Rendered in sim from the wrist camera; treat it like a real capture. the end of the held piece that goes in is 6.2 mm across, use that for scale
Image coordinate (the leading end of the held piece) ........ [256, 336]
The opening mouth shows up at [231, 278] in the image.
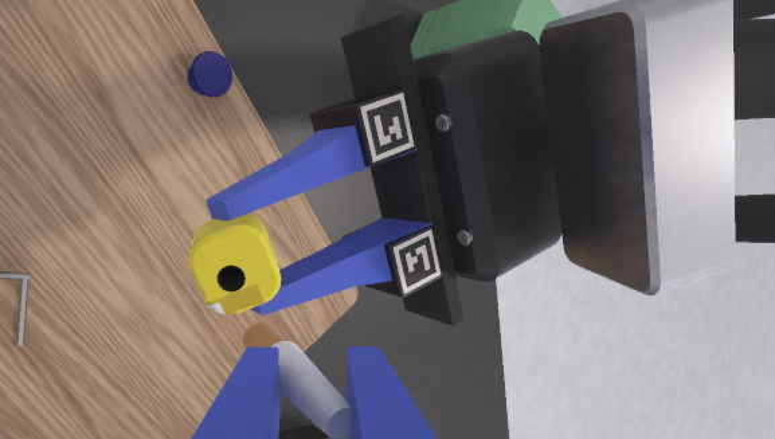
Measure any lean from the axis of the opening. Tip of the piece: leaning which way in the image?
Left
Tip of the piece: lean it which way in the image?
Right
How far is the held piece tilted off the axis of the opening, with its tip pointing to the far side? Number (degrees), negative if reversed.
-1
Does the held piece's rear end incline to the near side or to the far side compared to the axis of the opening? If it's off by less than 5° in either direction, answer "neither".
neither
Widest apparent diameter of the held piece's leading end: 32 px
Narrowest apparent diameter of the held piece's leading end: 25 px
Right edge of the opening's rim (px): [245, 278]
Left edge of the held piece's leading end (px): [242, 340]
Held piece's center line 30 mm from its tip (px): [337, 418]
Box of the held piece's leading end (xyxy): [242, 322, 271, 350]
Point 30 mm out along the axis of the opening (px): [230, 330]
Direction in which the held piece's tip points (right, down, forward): [-0.48, -0.33, 0.81]
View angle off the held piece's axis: 36°
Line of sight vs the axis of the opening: 20°
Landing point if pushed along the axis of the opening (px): [252, 281]
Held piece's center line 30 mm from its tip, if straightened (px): [264, 428]
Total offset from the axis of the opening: 5 mm
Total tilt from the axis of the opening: 22°
